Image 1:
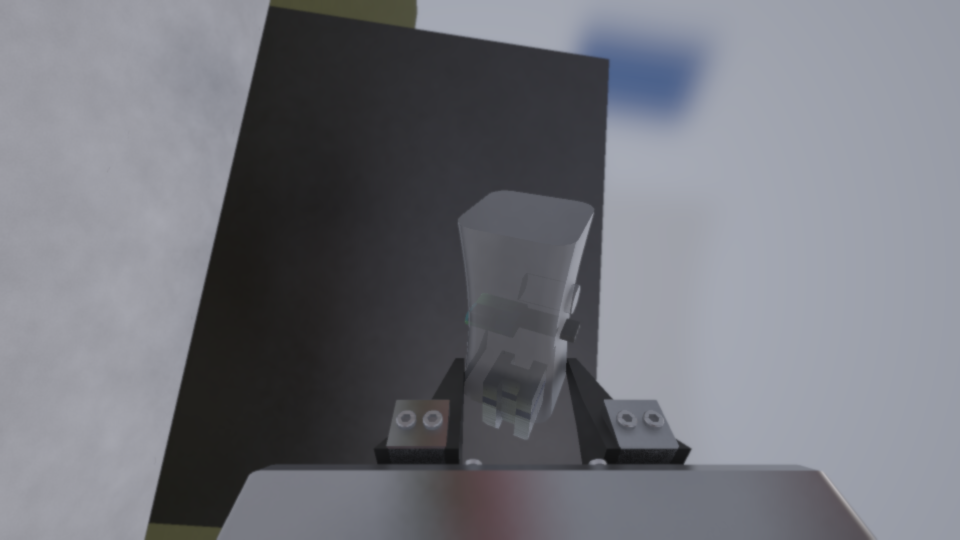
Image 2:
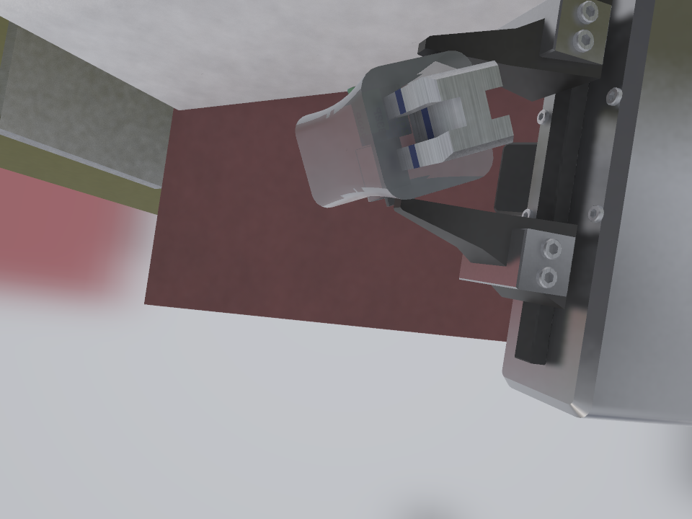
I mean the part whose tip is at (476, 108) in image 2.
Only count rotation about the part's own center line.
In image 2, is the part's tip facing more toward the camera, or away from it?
Toward

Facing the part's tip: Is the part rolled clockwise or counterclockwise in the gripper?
Counterclockwise

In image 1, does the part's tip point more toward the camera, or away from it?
Away
